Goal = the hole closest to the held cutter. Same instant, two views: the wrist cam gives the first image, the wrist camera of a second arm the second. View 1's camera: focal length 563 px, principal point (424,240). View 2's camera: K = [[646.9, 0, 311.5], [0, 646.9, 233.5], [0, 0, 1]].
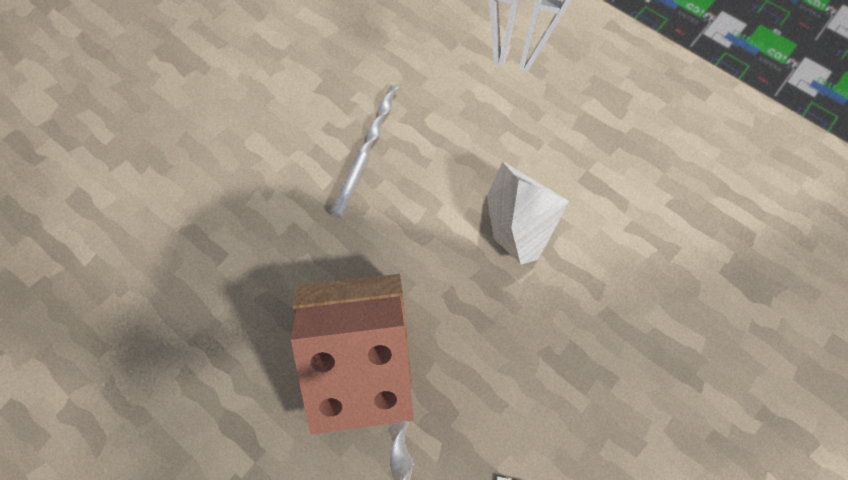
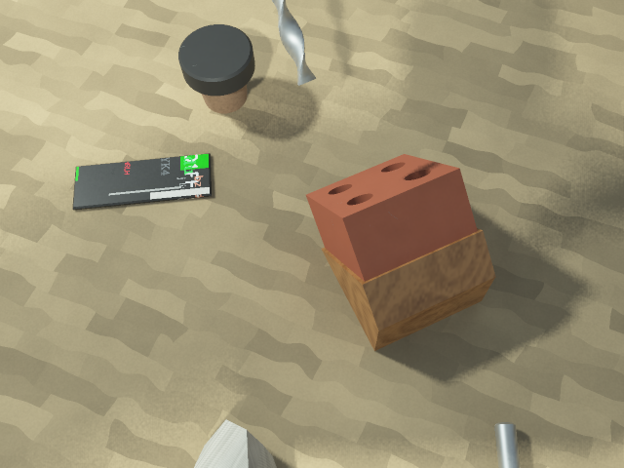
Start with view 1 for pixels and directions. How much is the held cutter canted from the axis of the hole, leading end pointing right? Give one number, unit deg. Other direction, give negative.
0
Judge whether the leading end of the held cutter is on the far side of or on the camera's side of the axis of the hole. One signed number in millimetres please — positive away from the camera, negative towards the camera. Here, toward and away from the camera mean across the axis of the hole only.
-2
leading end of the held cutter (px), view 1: (398,426)
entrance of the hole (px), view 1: (379,355)
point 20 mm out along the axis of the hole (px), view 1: (381,388)
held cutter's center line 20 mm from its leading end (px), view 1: (403,476)
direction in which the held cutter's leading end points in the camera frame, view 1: [-0.11, -0.40, 0.91]
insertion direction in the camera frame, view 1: [-0.11, -0.40, 0.91]
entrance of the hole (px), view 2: (359,199)
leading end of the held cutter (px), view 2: (307,81)
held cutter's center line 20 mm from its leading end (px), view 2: (285,17)
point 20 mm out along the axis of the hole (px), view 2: (340,142)
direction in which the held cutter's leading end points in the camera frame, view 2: [0.33, 0.90, 0.30]
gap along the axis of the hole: 42 mm
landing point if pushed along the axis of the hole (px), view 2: (349,205)
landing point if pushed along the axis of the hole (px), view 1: (391,348)
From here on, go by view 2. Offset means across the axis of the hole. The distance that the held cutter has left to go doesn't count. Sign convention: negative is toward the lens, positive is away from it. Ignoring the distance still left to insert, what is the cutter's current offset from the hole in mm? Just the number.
-3
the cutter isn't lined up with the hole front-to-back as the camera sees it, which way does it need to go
back, away from the camera
